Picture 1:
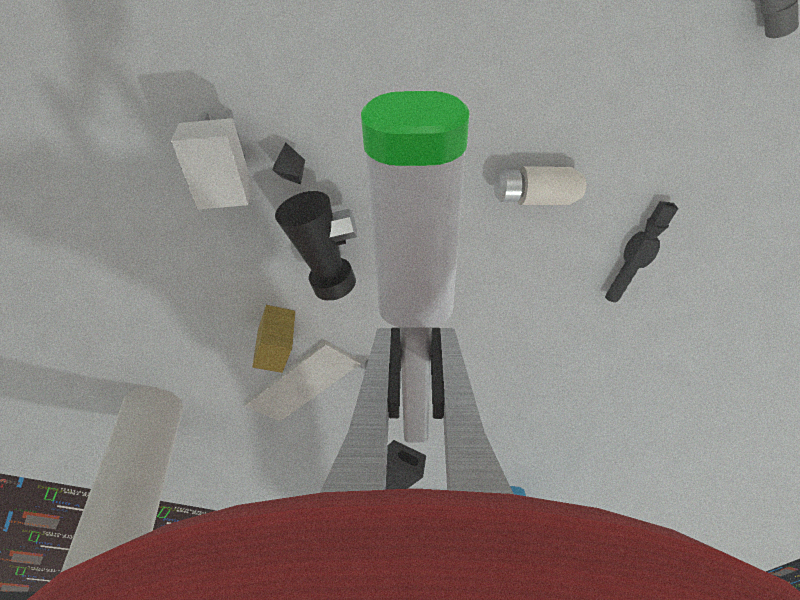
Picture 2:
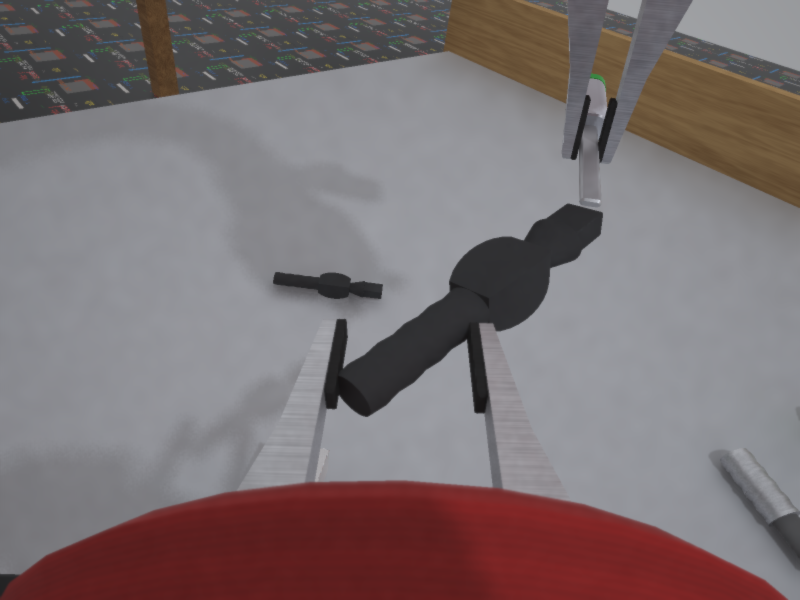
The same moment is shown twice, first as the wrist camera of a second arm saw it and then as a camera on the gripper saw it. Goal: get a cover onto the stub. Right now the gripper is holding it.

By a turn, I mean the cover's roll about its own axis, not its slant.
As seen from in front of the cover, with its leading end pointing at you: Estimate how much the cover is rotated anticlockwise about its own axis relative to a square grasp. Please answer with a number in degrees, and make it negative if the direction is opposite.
-9
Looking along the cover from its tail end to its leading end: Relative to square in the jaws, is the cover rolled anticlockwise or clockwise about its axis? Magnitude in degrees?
9 deg anticlockwise
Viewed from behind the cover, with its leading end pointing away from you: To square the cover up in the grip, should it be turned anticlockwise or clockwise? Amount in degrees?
9 deg clockwise
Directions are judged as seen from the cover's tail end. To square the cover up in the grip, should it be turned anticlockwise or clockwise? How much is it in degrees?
9 deg clockwise
